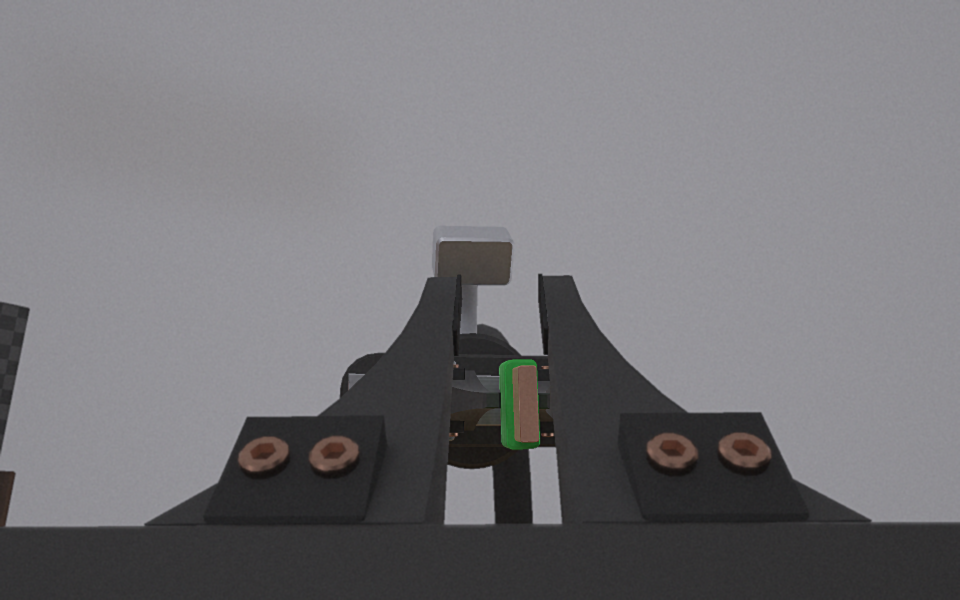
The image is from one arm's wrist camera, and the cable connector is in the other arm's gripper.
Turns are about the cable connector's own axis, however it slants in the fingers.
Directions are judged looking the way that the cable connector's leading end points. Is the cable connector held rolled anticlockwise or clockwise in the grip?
clockwise
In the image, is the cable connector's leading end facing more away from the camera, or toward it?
toward
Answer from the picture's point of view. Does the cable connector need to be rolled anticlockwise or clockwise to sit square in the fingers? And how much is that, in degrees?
clockwise, 2 degrees
